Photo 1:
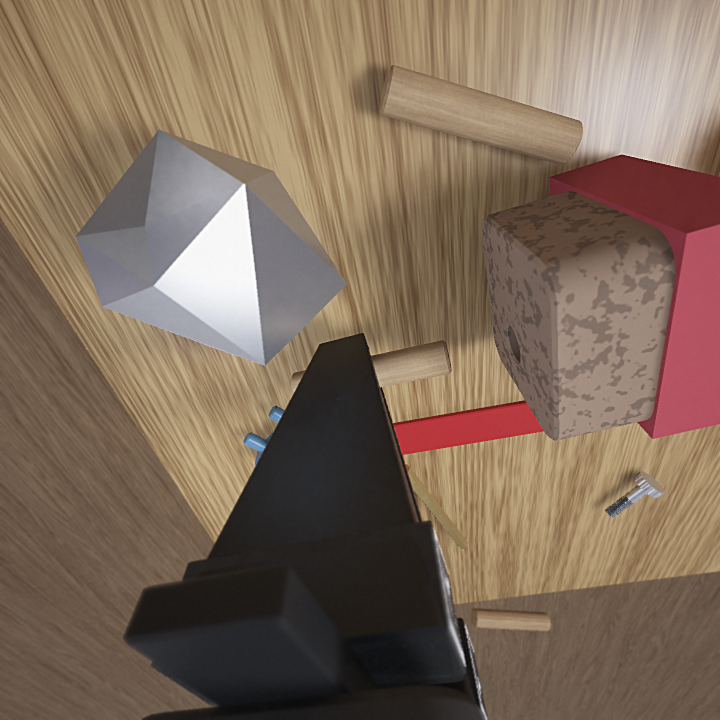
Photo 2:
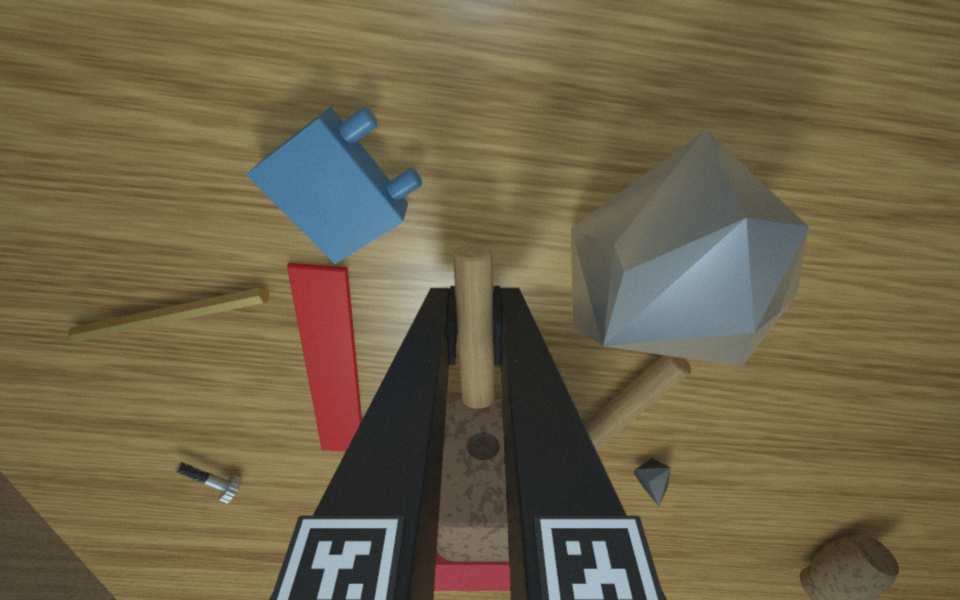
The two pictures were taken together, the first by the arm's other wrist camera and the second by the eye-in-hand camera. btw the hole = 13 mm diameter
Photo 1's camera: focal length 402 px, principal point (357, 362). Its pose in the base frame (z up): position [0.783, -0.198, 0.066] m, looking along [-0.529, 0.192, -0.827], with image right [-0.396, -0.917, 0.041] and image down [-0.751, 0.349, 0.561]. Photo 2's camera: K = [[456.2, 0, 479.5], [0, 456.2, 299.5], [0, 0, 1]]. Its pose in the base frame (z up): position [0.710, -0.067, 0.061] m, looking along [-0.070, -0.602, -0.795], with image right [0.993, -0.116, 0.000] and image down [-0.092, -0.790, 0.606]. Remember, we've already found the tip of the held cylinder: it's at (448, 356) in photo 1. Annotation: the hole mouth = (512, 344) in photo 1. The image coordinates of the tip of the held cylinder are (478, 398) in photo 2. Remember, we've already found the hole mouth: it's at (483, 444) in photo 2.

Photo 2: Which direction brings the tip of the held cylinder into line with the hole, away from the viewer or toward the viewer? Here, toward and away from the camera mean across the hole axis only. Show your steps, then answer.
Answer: Photo 2: leading end at (478, 398), hole at (483, 444)
Photo 1: leading end at (448, 356), hole at (512, 344)
Let g be the gap along the axis, d the offset away from photo 2's camera, and s the offset to the right in photo 2
s ≈ -2.0 mm
In photo 2 it looks 16.6 mm out along the axis: 0.58 g + 0.82 d + 0.01 s = 16.6
In photo 1 it looks 21.9 mm out along the axis: 0.97 g + 0.19 d - 0.14 s = 21.9
Solving: g = 21.3 mm, d = 5.2 mm
Answer: toward
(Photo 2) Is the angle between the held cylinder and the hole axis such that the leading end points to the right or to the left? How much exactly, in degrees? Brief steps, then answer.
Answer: Leading end at (478, 398)
50 mm back along its center line: (473, 281)
If it were straight, that would be at (477, 292)
The difference has a component of 4.4 px to the left
At about 3.13 px/mm, that's 4.4 / 3.13 = 1.4 mm
Its back end leans asin(1.4 / 50) = 2° that way, so its leading end points to the right
Answer: 2° right
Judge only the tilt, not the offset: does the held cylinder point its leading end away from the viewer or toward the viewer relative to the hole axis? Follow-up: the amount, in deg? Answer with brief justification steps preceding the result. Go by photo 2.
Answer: Leading end at (478, 398)
50 mm back along its center line: (473, 281)
If it were straight, that would be at (477, 292)
The difference has a component of 12.3 px away from the viewer
At about 1.82 px/mm, that's 12.3 / 1.82 = 6.8 mm
Its back end leans asin(6.8 / 50) = 8° that way, so its leading end points toward the viewer
Answer: 8° toward
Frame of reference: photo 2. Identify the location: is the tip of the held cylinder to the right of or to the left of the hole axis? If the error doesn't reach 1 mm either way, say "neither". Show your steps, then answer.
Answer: Leading end at (478, 398), hole at (483, 444)
Gap along the axis ≈ 21.3 mm
Pushed straight in, it lands at (478, 433)
Its miss has a component of 4.9 px to the left
Scale that way ≈ 2.48 px/mm
Offset = 4.9 / 2.48 = 2.0 mm
Answer: left
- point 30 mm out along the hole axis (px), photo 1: (426, 366)
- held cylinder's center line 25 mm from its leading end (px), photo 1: (382, 370)
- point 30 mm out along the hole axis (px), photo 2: (483, 394)
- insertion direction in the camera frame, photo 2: [0.00, 0.80, 0.61]
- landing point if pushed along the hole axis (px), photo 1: (507, 340)
